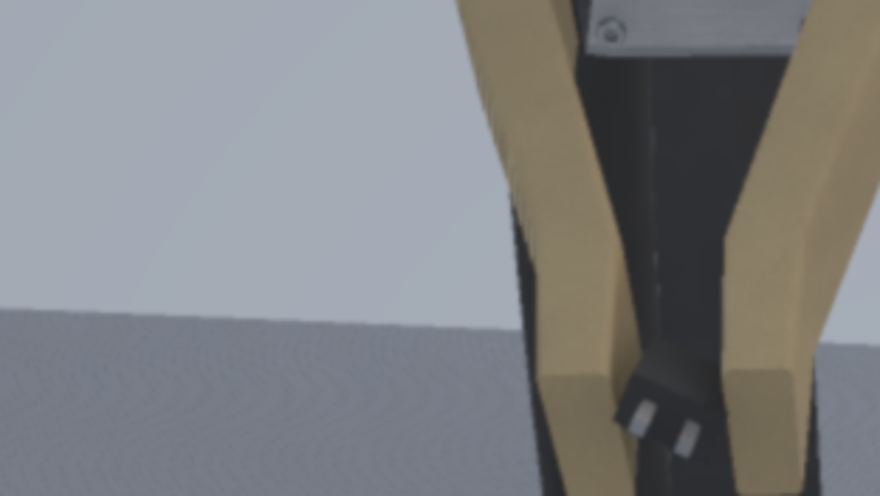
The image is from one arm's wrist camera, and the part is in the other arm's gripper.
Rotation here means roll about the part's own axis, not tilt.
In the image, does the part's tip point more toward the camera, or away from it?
Toward
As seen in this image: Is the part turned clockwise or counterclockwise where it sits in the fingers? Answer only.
Clockwise
